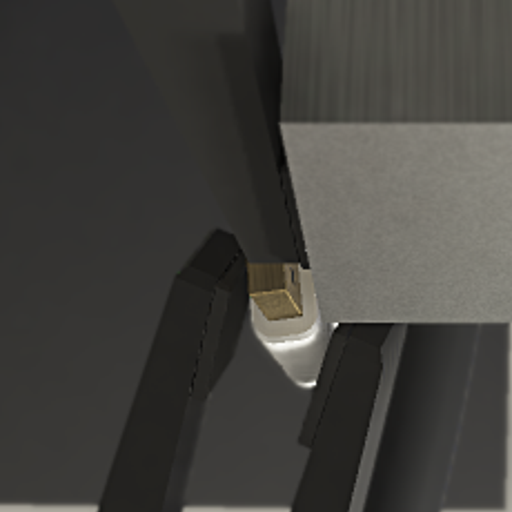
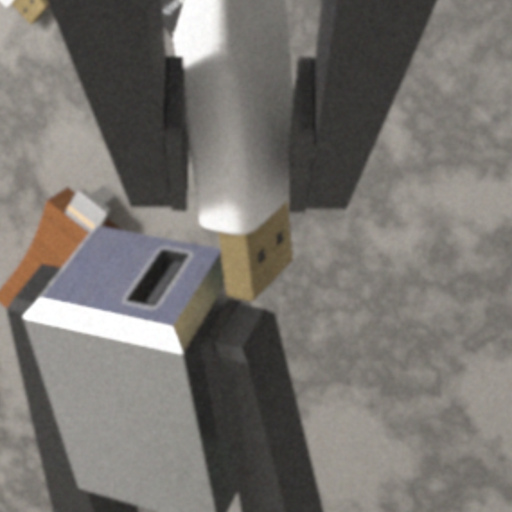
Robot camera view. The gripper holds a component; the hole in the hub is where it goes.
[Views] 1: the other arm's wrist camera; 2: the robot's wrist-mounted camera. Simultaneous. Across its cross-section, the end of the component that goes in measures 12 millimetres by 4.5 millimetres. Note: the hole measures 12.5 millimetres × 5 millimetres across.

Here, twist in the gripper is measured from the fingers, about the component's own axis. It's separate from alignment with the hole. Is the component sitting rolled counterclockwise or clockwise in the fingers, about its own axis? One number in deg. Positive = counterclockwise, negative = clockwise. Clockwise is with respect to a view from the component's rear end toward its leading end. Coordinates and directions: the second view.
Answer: -30.5

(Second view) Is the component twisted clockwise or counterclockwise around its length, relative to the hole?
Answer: clockwise

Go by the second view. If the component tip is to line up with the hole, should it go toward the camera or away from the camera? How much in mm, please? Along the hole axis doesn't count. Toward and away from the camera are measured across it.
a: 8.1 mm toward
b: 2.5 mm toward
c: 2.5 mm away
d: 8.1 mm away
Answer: d

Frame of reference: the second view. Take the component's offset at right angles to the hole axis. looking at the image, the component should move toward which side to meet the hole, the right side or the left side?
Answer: the left side

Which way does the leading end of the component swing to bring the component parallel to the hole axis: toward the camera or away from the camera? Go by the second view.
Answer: away

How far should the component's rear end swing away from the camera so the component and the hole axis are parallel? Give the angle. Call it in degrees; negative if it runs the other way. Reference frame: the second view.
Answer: -9.3

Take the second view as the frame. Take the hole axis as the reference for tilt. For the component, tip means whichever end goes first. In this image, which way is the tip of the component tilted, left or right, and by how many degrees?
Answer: Left, 1.8 degrees

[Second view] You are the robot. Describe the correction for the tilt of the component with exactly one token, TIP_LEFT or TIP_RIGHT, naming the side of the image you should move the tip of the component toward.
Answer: TIP_RIGHT

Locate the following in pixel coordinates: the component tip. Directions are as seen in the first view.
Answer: (263, 244)

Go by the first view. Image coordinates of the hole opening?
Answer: (407, 236)

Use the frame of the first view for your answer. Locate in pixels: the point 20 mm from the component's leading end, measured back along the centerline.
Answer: (291, 290)

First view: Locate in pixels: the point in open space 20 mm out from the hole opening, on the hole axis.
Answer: (411, 307)

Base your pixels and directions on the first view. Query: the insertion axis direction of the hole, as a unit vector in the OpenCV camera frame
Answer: [0.00, -0.40, -0.91]

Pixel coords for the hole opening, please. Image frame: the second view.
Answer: (158, 277)

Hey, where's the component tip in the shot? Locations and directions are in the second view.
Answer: (260, 278)

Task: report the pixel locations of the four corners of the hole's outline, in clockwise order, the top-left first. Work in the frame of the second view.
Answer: (161, 248), (190, 254), (154, 307), (124, 301)

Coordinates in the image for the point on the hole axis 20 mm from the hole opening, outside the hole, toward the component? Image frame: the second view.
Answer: (135, 169)

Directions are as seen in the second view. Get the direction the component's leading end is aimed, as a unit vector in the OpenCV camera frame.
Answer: [0.11, 0.87, 0.48]

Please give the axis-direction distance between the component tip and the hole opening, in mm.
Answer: 3.2

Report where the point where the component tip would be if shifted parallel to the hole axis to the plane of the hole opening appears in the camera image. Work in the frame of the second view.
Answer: (263, 294)

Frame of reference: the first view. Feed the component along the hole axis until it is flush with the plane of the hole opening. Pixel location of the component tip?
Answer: (259, 231)

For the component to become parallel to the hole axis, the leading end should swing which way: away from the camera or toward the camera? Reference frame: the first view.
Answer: away

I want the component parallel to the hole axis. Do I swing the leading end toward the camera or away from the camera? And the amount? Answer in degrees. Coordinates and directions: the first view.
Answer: 8.2 degrees away
